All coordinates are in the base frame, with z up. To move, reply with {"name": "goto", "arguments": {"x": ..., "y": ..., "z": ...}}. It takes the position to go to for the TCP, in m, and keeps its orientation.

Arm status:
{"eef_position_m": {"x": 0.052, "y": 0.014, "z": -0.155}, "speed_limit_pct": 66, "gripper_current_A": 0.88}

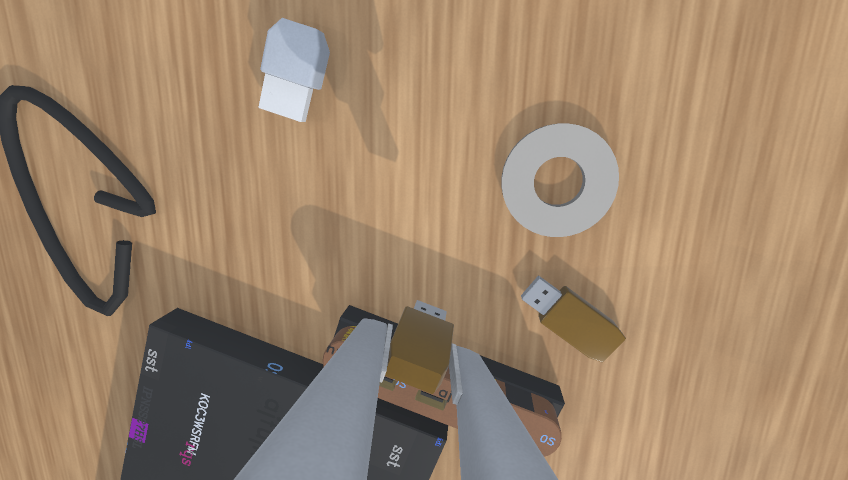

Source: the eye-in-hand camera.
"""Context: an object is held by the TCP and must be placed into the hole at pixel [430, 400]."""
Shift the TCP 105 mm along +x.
{"name": "goto", "arguments": {"x": 0.157, "y": 0.014, "z": -0.155}}
